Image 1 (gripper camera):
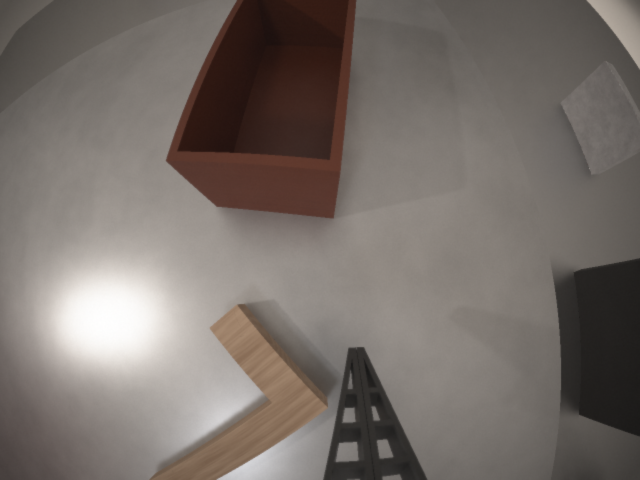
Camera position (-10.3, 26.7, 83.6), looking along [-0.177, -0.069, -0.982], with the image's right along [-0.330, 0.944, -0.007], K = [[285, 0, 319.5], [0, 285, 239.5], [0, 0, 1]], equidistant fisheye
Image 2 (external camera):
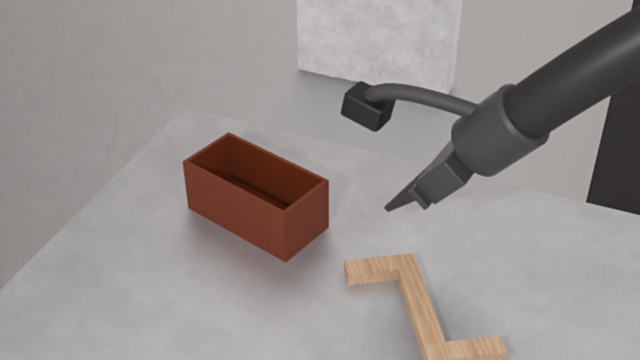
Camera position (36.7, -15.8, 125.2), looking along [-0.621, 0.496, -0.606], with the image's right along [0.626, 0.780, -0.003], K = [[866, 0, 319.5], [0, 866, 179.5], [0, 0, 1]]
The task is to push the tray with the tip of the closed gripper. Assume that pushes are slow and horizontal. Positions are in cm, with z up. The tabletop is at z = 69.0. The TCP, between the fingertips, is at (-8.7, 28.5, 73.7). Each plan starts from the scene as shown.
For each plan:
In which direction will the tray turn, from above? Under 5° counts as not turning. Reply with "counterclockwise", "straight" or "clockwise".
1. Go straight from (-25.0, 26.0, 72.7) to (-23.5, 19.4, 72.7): counterclockwise
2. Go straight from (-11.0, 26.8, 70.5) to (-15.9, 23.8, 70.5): straight
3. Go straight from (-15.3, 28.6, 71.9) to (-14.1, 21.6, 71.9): clockwise
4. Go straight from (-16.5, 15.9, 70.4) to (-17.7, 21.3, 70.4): counterclockwise
